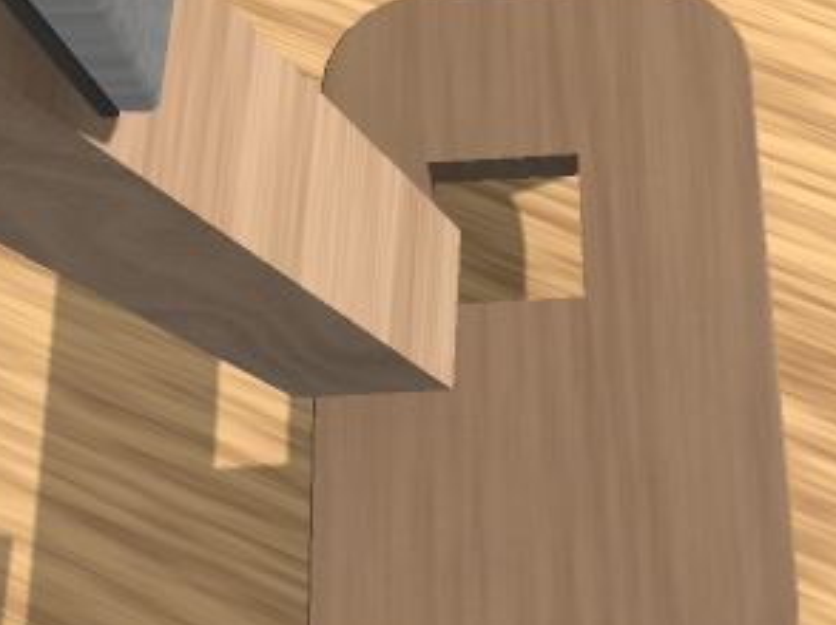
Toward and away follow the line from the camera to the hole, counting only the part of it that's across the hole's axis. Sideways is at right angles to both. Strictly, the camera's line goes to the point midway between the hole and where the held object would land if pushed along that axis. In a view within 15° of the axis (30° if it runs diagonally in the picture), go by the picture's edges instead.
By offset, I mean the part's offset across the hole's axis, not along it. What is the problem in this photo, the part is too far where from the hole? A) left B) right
A
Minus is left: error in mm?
-16.1 mm
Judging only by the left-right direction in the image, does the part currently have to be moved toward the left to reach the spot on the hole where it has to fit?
No
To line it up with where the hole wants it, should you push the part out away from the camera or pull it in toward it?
Push out
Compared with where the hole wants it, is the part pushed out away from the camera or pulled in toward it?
Pulled in
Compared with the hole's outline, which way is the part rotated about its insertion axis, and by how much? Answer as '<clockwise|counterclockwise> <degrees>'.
clockwise 4
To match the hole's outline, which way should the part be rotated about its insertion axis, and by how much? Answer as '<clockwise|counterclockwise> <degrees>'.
counterclockwise 4
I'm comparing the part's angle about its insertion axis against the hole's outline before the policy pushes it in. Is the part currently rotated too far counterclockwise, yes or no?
No.
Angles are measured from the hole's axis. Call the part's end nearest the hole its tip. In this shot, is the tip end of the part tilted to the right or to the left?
It's tilted to the right.
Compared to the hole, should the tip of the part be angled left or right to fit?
Left.
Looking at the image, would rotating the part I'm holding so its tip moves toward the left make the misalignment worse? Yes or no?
No
